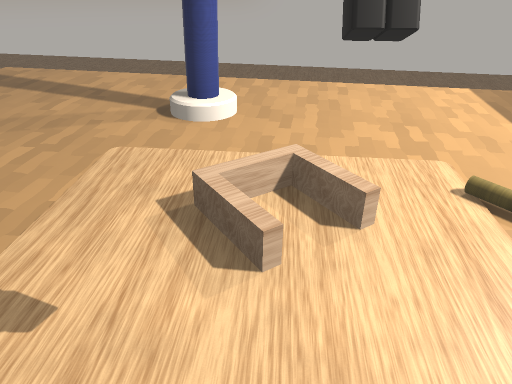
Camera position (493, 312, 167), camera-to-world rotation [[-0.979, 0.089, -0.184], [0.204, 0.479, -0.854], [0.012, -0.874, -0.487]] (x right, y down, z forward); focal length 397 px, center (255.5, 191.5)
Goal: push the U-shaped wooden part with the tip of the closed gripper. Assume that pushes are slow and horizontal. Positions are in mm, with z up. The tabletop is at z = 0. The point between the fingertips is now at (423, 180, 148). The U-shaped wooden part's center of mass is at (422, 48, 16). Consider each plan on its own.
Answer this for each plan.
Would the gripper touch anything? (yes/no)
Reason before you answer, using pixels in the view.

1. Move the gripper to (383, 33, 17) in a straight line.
Path of the gripper's tip: (378, 35) to (314, 177)
Height above the table: 148 mm to 17 mm
After 176 mm, a finger hits the U-shaped wooden part at (320, 168).
Answer: yes

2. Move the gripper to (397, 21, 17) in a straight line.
Path of the gripper's tip: (378, 35) to (294, 172)
Height above the table: 148 mm to 17 mm
After 183 mm, a finger hits the U-shaped wooden part at (310, 162).
Answer: yes

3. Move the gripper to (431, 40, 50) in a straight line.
Path of the gripper's tip: (378, 35) to (261, 146)
Height above the table: 148 mm to 50 mm
Nothing is in the way.
Answer: no
